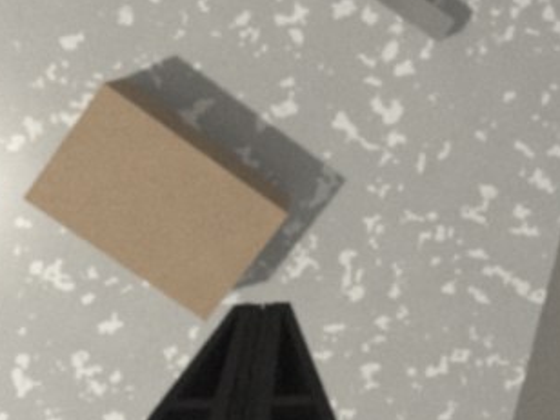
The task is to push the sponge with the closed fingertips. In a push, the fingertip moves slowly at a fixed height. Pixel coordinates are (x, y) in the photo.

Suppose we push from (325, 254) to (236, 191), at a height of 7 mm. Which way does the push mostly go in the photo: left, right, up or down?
left

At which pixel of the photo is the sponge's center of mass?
(164, 197)

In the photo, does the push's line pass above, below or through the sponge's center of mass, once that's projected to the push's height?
Above it

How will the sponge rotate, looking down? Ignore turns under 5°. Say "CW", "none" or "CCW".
CCW
